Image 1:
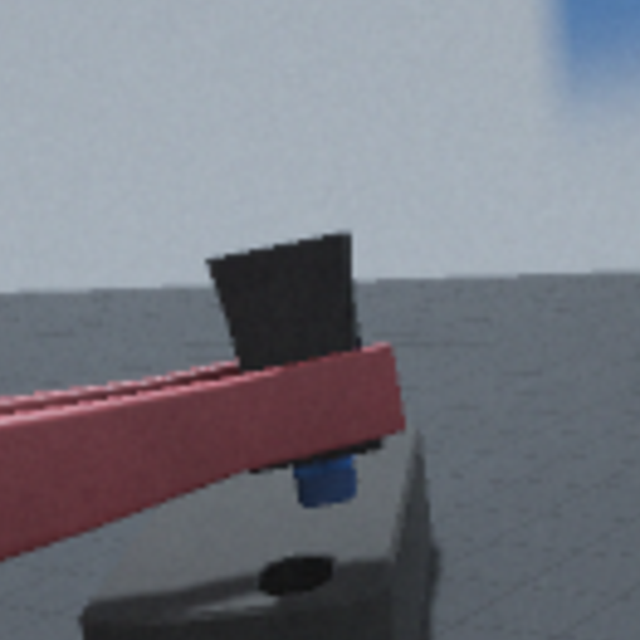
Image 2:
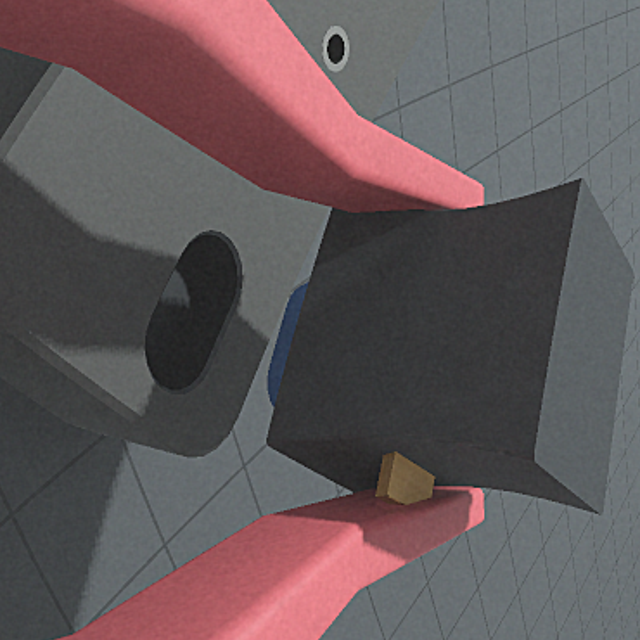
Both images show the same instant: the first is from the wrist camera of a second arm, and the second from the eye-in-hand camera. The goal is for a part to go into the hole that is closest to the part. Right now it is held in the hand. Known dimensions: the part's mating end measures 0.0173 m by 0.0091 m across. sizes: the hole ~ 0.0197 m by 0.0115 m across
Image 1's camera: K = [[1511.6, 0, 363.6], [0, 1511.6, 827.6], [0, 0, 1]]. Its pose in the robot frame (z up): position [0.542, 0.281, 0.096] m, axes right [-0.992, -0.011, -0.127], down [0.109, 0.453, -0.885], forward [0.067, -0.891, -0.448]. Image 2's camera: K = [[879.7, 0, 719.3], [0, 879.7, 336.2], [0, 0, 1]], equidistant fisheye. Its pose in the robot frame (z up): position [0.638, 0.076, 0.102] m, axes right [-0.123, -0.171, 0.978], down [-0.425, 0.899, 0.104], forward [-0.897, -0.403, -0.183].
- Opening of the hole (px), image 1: [295, 573]
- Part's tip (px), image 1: [329, 496]
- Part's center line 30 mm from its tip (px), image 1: [291, 296]
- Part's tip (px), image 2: [298, 351]
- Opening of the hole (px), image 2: [195, 311]
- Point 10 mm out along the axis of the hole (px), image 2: [255, 319]
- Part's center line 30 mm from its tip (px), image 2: [524, 351]
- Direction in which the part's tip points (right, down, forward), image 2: [-0.98, 0.01, 0.19]
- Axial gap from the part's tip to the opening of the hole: 1.2 cm
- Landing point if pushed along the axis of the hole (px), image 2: [228, 340]
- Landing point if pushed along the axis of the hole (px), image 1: [339, 569]
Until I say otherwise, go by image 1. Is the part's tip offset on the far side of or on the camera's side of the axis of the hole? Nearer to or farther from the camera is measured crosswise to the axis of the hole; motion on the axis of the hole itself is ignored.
Camera's side
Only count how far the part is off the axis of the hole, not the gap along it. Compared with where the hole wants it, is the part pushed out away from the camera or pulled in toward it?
Pulled in
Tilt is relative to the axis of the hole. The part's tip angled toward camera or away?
toward
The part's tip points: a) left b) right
b
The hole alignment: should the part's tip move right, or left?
Left
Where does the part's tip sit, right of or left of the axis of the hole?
Right
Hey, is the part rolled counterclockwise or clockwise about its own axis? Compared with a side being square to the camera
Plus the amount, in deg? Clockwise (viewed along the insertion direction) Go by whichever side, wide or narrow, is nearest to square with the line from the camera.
Clockwise, 4°
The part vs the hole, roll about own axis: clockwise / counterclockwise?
Counterclockwise
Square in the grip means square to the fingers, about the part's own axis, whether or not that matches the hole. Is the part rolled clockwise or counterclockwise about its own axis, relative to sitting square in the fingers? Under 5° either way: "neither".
Clockwise
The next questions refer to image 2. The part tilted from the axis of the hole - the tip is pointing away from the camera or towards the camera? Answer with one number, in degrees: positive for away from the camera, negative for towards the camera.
1
